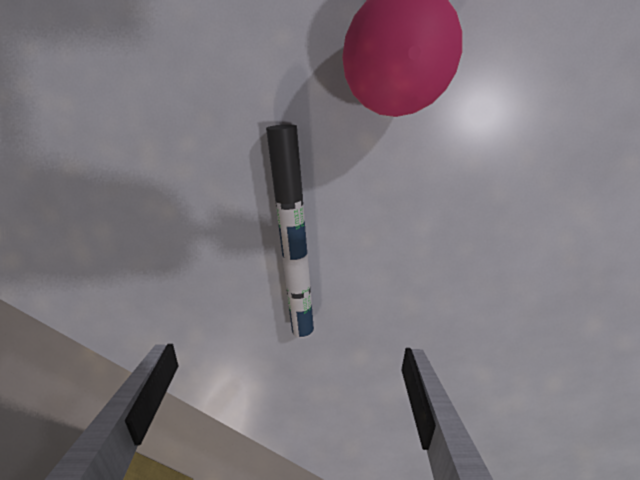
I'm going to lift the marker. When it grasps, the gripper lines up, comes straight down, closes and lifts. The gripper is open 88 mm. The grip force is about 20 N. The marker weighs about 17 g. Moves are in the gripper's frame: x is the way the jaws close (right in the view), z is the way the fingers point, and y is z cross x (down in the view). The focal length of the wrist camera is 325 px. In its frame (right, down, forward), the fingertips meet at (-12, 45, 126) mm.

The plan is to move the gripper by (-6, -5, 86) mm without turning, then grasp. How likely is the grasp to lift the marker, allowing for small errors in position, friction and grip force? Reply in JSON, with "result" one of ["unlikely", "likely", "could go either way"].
{"result": "could go either way"}

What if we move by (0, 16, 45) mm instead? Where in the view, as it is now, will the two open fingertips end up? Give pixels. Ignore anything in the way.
(215, 311) and (380, 314)

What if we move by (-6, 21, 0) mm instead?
(172, 390) and (382, 394)

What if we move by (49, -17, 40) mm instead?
(306, 264) and (491, 267)

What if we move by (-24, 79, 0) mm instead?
(157, 467) and (333, 470)

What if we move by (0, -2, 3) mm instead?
(178, 344) and (401, 348)

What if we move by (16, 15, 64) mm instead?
(252, 288) and (402, 291)
